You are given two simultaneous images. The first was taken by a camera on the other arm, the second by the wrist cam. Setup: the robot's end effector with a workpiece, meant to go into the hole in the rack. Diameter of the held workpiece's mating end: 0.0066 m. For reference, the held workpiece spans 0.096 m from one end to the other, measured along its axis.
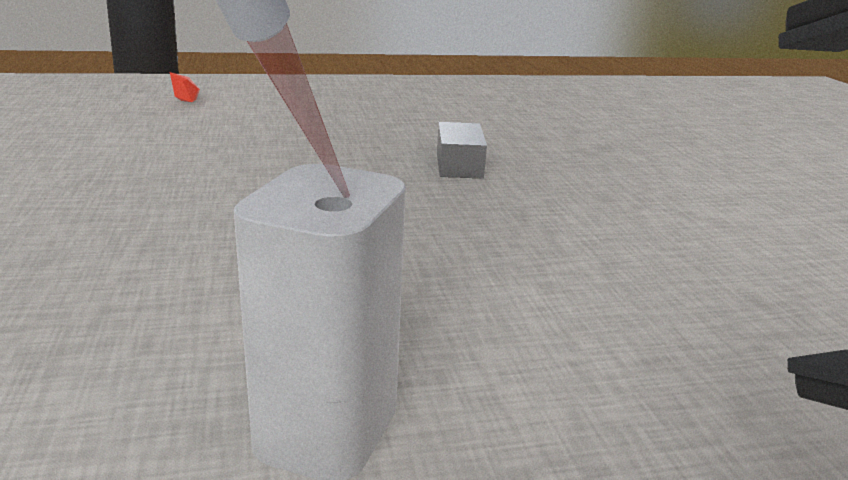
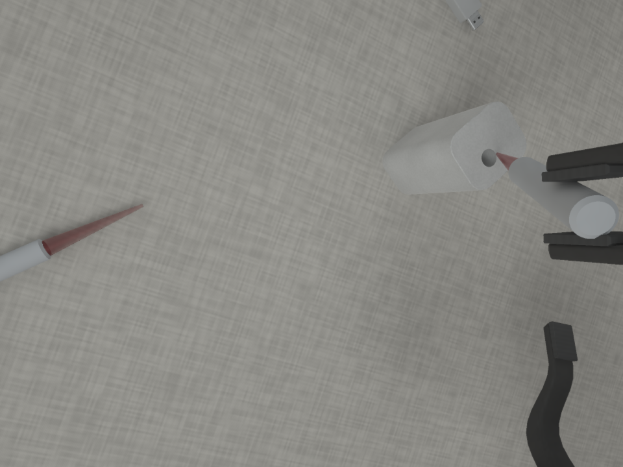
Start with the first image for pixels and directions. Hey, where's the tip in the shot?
(346, 195)
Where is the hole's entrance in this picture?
(333, 203)
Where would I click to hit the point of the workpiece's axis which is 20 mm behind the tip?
(310, 121)
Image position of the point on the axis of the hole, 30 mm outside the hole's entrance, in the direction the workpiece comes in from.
(332, 40)
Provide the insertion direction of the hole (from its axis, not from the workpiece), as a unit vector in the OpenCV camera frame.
[-0.06, 0.90, 0.44]
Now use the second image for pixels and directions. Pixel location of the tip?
(497, 154)
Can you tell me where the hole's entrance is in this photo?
(489, 157)
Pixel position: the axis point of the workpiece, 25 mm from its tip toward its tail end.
(512, 163)
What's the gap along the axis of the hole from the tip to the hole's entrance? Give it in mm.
0.5 mm
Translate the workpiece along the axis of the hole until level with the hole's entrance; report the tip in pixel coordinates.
(496, 154)
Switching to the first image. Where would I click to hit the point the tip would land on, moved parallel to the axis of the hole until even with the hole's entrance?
(346, 197)
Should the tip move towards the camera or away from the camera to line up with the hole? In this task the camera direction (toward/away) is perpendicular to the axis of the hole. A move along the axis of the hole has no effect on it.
towards
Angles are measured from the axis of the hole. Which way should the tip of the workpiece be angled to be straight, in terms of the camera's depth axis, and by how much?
Toward the camera, 27°
